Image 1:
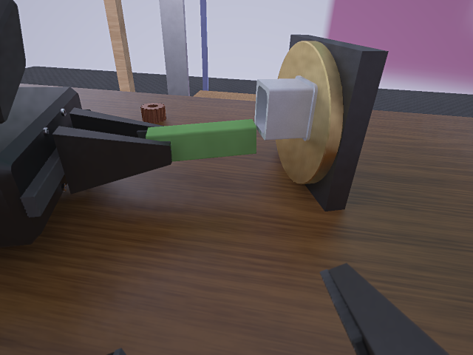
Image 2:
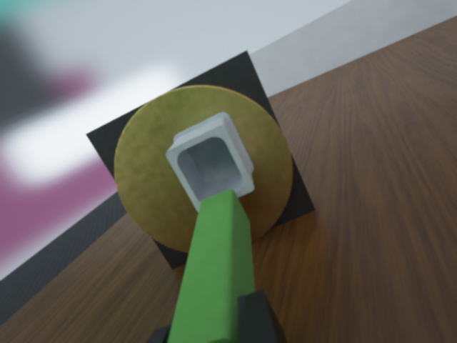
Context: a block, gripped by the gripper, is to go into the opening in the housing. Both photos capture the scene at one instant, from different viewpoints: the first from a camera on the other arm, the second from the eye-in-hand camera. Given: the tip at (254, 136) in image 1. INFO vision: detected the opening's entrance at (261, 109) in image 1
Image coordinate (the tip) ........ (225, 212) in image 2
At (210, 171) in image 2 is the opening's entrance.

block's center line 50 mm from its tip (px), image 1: (185, 142)
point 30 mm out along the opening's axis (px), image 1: (218, 110)
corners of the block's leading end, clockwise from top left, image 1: (251, 118), (256, 126), (256, 154), (251, 144)
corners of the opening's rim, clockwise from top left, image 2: (172, 155), (220, 132), (247, 187), (201, 207)
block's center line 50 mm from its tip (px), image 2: (220, 294)
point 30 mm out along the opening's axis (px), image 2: (205, 197)
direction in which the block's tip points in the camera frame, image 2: [0.03, -0.39, 0.92]
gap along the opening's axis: 0.32 cm
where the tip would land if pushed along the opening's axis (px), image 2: (225, 209)
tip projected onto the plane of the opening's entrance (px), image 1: (258, 136)

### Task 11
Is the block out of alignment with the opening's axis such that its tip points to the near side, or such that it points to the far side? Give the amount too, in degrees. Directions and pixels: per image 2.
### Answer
near side, 4 deg

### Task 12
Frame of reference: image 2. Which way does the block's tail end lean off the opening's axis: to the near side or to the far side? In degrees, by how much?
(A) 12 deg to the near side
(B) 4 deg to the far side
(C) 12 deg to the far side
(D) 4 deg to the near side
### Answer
B

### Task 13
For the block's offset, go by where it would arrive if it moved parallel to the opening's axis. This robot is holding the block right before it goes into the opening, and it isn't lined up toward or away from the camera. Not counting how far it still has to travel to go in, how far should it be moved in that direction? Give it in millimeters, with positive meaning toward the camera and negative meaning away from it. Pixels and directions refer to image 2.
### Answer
+18.8 mm

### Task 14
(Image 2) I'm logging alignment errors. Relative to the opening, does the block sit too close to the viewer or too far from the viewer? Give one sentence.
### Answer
It sits too far from the viewer.

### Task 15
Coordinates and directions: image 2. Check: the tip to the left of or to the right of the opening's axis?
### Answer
right

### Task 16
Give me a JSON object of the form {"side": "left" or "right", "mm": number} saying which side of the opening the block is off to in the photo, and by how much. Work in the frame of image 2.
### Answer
{"side": "right", "mm": 9.1}
